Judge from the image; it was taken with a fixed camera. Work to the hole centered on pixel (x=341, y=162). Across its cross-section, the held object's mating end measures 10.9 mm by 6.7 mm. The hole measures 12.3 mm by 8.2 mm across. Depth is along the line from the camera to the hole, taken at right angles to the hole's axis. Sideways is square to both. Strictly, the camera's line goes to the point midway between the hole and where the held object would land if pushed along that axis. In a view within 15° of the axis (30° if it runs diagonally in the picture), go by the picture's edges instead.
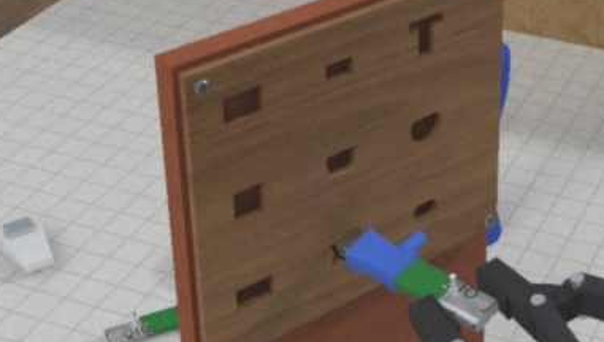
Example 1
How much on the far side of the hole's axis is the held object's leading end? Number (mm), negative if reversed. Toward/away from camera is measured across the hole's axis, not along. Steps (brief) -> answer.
Tip at (346, 241), hole at (341, 162)
Gap along the axis ≈ 4.2 mm
Pushed straight in, it lands at (339, 235)
Its miss has a component of 41.7 px to the far side
Scale that way ≈ 1.96 px/mm
Offset = 41.7 / 1.96 = 21.3 mm
Answer: 21.3
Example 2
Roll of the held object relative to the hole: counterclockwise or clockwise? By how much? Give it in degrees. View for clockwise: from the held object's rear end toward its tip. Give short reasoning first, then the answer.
Across its tip, its midline runs from (336, 250) to (356, 232)
Matched to the hole, that would run from (336, 248) to (357, 234)
So it's rolled about 11° counterclockwise
Answer: 11° counterclockwise
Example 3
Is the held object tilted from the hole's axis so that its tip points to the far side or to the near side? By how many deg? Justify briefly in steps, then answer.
Tip at (346, 241)
50 mm back along its center line: (459, 301)
If it were straight, that would be at (439, 312)
The difference has a component of 10.9 px to the far side
At about 1.83 px/mm, that's 10.9 / 1.83 = 6.0 mm
Its rear end leans asin(6.0 / 50) = 7° that way, so its tip points to the near side
Answer: 7° to the near side
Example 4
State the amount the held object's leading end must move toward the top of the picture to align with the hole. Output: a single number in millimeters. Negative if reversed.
20.2
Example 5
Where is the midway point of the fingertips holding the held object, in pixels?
(454, 291)
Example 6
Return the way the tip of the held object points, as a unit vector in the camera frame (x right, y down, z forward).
[-0.80, -0.29, 0.53]
